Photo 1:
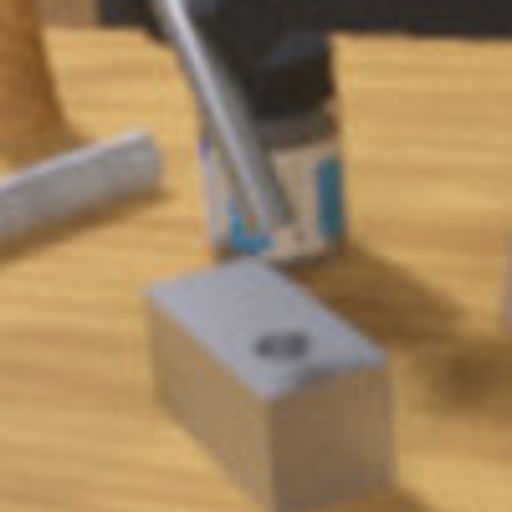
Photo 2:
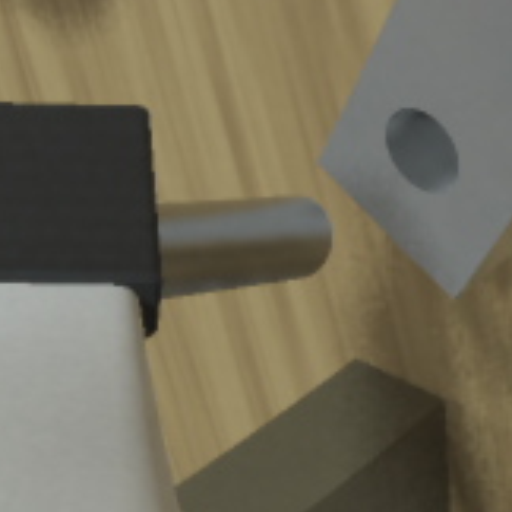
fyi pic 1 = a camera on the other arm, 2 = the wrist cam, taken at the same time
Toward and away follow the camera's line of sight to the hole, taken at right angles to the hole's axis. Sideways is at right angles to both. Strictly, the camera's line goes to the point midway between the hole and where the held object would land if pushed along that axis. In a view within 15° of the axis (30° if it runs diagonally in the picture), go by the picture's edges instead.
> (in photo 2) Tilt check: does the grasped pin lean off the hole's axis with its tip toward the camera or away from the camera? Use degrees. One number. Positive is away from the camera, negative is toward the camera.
26
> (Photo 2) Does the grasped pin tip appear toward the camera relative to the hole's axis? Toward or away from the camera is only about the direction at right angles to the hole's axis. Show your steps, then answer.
Photo 2: tip at x=299, y=236, hole at x=421, y=151
Photo 1: tip at x=274, y=231, hole at x=282, y=345
Let g be the gap along the axis, d the offset away from photo 2's camera, and s the offset downward in photo 2
s ≈ 0.3 mm
In photo 2 it looks 15.6 mm out along the axis: 0.77 g + 0.64 d = 15.6
In photo 1 it looks 20.0 mm out along the axis: 0.89 g - 0.46 d + 0.06 s = 20.0
Solving: g = 21.6 mm, d = -1.6 mm
Answer: Yes
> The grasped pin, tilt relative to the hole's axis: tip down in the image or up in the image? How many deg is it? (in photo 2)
Down, 14°
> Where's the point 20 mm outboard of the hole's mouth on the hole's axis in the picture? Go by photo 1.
x=274, y=244
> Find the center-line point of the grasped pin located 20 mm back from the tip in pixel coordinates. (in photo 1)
x=230, y=125
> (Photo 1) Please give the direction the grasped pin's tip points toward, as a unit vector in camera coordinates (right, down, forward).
[0.38, 0.93, 0.03]
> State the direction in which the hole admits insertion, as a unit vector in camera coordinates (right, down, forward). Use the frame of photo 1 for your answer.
[0.11, 0.88, 0.46]
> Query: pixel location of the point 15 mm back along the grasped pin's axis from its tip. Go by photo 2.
x=216, y=245
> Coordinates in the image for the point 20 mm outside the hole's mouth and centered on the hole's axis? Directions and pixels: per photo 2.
x=302, y=231
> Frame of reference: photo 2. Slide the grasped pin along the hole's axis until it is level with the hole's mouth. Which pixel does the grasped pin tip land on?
x=430, y=148
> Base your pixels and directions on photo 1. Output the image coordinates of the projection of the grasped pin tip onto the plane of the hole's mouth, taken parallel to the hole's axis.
x=283, y=341
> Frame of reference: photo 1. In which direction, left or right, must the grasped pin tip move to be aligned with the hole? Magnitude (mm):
Left, 0.1 mm
